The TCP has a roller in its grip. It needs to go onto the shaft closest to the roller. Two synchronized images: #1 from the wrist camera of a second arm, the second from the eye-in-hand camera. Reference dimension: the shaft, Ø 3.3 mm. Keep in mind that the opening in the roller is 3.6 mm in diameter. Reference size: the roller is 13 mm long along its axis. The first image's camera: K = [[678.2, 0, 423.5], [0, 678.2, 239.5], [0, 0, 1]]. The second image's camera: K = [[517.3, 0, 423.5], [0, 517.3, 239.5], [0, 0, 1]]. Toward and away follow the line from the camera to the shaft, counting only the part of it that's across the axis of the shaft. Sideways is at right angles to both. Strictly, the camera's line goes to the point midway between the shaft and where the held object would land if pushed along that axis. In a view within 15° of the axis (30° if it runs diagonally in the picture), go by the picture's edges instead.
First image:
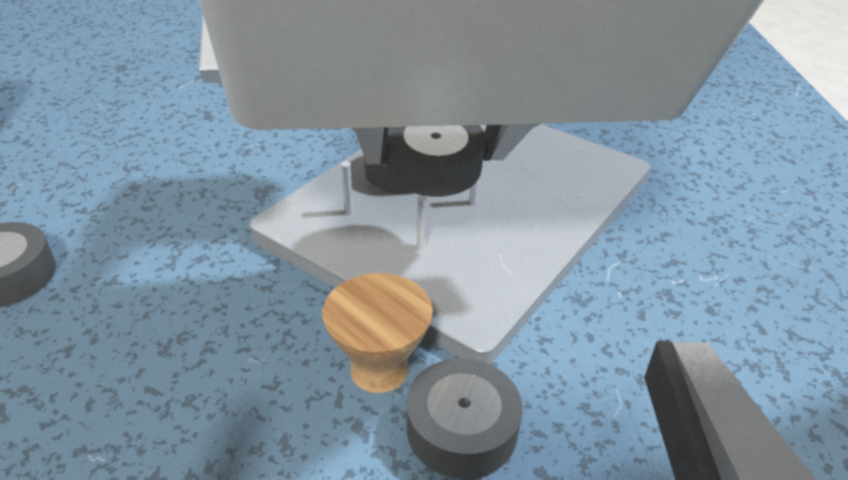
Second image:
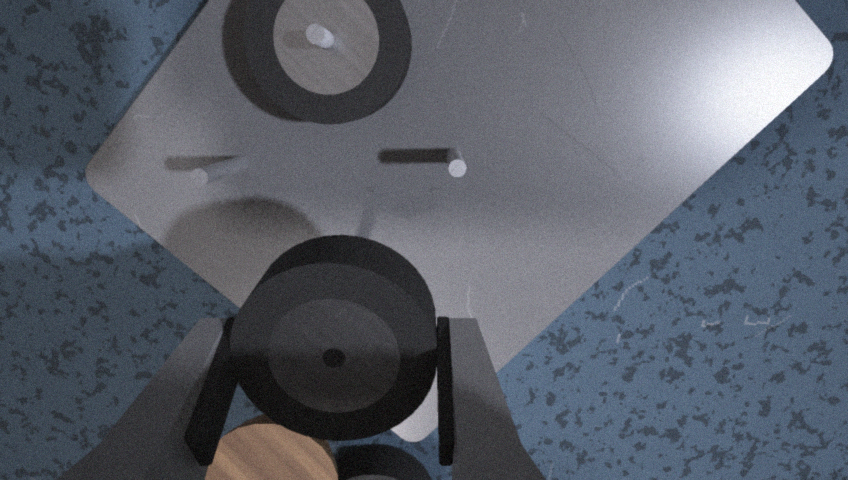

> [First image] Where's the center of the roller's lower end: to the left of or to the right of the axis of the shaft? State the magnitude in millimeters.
3.5 mm right
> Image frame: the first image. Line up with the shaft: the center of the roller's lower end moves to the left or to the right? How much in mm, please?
3.5 mm left
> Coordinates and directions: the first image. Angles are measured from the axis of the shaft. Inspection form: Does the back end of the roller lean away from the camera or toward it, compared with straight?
The back end leans 5° toward the camera.
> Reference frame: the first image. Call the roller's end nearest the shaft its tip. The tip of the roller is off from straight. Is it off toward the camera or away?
away
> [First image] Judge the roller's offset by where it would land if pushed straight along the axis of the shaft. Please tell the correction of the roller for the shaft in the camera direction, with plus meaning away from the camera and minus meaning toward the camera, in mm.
-0.8 mm
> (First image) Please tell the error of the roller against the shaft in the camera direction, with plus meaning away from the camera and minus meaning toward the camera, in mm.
+0.8 mm
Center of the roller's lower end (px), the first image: (433, 167)
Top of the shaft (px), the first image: (422, 198)
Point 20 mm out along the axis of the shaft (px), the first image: (423, 147)
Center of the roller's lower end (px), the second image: (345, 317)
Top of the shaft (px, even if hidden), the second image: (337, 294)
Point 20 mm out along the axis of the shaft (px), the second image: (315, 339)
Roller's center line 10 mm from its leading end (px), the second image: (336, 348)
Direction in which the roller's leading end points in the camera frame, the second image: [0.00, -0.35, 0.94]
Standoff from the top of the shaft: 12.1 mm
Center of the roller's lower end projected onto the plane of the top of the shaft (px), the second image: (355, 292)
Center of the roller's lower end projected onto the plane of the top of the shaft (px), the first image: (432, 196)
